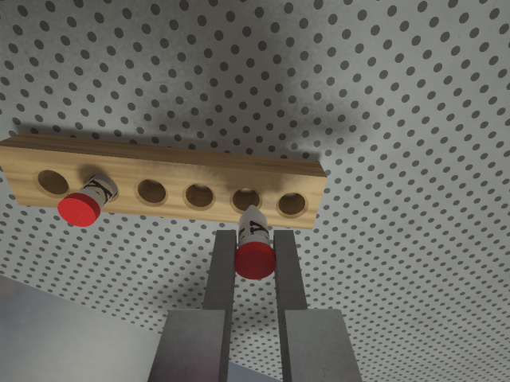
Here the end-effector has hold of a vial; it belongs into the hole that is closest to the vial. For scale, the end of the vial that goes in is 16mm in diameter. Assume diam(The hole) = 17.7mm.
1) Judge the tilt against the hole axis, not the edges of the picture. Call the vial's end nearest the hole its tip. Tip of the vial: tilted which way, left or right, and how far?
2° to the left
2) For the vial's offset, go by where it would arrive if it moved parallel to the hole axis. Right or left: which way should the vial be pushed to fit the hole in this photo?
It should be pushed to the left.
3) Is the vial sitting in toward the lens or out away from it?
in
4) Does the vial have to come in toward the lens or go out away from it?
out
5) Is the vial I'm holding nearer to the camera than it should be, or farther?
It's nearer than it should be.
